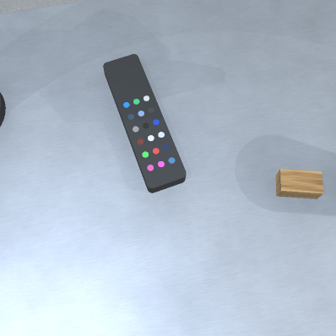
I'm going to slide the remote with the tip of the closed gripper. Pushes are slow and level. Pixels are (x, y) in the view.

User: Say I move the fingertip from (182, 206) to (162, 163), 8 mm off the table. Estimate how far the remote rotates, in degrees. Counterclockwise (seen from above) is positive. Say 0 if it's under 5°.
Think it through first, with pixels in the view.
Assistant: In the view, it goes mostly up.
The center of mass is at (142, 120).
The push's line passes through the center of mass.
Pushing up, through the center of mass, slides it with almost no turn.
Answer: 0
